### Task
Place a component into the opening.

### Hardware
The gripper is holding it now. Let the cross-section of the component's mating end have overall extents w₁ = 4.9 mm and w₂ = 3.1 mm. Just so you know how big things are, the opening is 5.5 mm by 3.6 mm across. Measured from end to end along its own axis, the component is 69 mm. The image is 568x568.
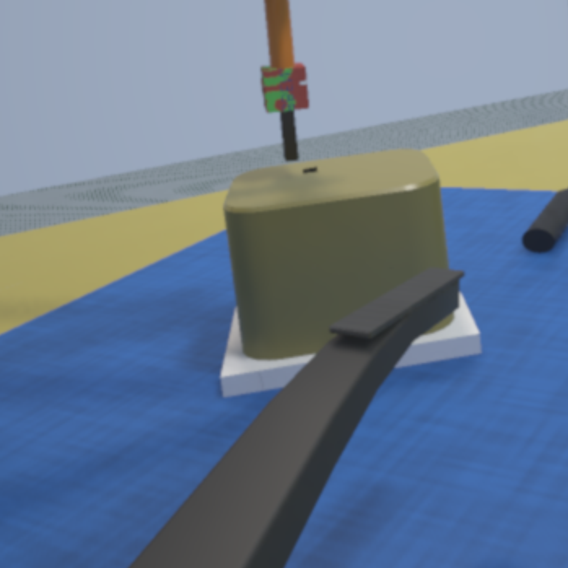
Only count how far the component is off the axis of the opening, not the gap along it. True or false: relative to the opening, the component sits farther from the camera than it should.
False

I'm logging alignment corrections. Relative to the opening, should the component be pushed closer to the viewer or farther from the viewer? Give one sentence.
It should be pushed farther from the viewer.

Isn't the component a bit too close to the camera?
Yes

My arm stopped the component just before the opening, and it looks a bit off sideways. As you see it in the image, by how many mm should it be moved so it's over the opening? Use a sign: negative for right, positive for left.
-4.0 mm

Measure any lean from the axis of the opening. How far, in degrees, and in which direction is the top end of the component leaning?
2° to the right

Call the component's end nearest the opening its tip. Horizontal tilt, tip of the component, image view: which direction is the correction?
Right
